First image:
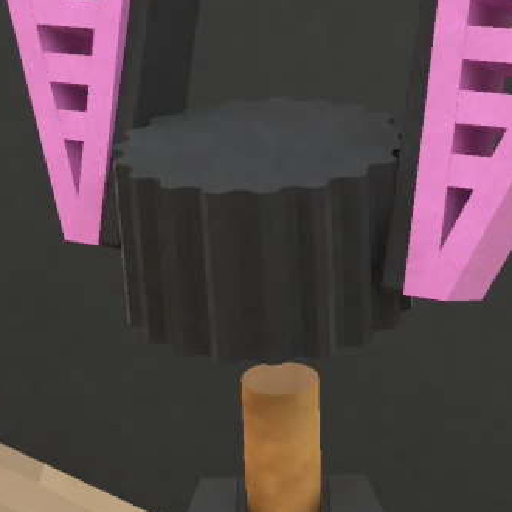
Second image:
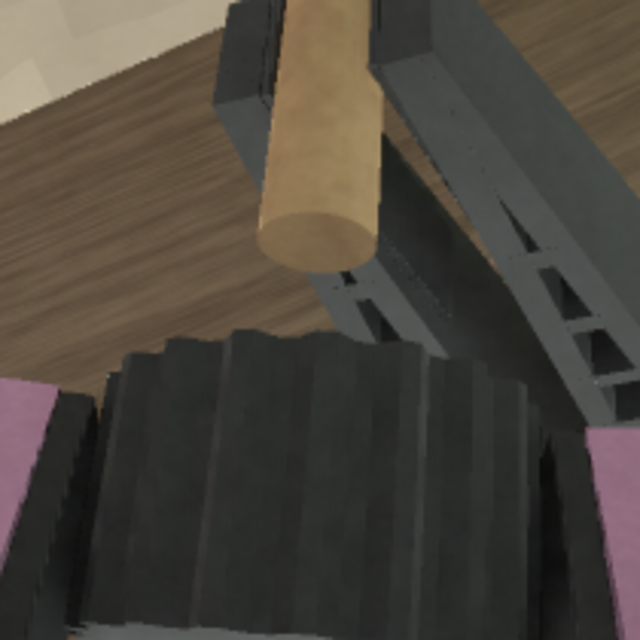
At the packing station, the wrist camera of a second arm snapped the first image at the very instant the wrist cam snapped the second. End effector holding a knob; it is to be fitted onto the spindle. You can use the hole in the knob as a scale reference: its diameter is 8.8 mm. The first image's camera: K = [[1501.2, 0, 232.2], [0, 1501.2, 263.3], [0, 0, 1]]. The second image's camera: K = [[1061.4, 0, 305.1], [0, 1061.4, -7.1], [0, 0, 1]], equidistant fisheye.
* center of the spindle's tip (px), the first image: x=280, y=378
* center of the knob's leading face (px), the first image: x=269, y=300
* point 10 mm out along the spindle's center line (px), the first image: x=277, y=293
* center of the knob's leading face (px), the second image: x=321, y=414
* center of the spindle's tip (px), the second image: x=316, y=243
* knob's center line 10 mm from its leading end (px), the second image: x=310, y=553
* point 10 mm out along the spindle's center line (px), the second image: x=305, y=372
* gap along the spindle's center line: 11.1 mm
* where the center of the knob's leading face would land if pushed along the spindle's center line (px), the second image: x=332, y=276
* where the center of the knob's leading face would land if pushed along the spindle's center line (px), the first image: x=272, y=396

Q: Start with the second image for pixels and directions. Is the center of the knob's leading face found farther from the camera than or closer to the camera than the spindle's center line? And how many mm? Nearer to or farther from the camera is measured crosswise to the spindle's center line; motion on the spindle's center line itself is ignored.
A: 4.5 mm farther

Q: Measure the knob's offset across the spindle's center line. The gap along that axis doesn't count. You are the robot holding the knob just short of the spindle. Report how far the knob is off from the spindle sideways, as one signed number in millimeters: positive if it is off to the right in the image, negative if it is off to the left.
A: +1.3 mm

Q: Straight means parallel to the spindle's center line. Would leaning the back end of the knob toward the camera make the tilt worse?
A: No

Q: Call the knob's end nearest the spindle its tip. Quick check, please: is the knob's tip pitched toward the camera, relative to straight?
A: Yes

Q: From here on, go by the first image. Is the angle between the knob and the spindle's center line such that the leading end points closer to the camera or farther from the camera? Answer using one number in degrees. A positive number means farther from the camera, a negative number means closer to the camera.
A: 2

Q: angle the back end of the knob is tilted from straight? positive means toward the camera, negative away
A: +2°

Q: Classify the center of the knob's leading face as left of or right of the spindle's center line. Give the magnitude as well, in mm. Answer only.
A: 0.9 mm left
